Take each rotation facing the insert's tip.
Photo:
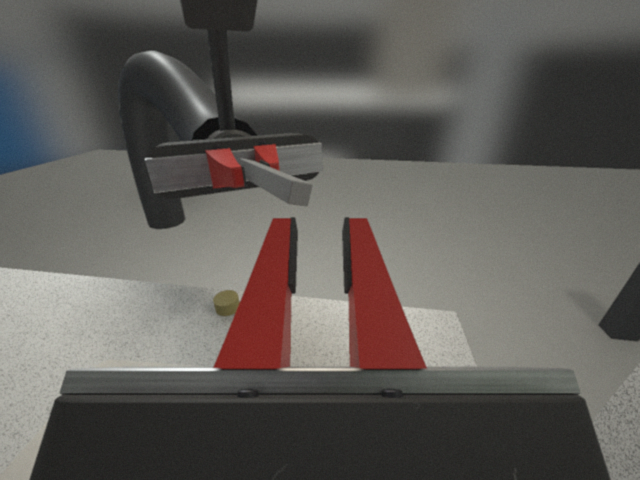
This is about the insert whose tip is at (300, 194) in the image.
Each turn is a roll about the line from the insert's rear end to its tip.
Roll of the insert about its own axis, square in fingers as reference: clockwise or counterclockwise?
clockwise
